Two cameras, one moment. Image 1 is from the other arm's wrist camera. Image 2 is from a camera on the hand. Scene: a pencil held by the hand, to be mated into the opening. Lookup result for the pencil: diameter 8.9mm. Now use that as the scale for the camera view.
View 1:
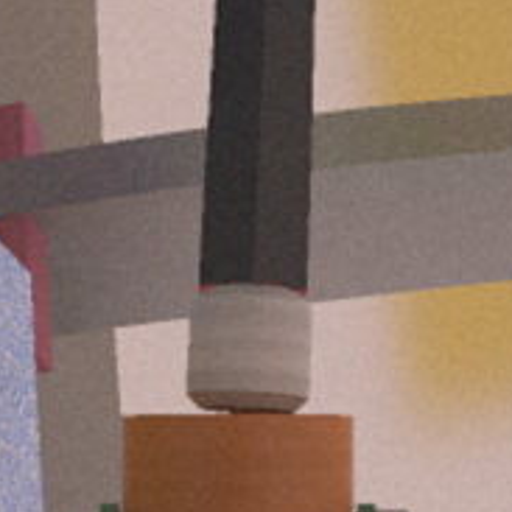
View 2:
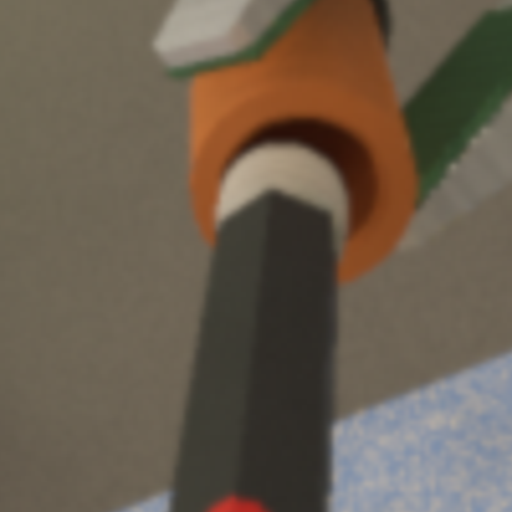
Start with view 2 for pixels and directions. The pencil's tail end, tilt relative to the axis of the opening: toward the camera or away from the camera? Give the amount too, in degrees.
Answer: toward, 1 degree
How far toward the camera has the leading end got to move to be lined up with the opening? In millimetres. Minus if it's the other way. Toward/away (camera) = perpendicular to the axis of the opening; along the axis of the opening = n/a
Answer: 0
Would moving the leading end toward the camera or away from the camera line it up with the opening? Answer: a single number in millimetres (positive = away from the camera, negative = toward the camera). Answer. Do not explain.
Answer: 0
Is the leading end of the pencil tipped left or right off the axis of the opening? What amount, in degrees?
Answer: right, 4 degrees
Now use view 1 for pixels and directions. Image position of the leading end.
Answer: [246, 410]
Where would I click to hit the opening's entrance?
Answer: [237, 416]
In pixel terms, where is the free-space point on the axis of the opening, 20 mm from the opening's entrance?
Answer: [237, 140]
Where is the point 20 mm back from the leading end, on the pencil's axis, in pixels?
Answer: [258, 146]
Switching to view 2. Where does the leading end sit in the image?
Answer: [283, 196]
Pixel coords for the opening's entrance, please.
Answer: [304, 190]
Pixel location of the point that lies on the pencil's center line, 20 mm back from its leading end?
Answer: [270, 324]
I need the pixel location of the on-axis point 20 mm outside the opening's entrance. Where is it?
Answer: [317, 318]
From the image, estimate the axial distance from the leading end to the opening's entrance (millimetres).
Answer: 0 mm
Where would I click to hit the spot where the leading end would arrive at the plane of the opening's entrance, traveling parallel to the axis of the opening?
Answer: [283, 194]
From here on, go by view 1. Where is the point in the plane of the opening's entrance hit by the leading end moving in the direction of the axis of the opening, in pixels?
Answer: [246, 416]
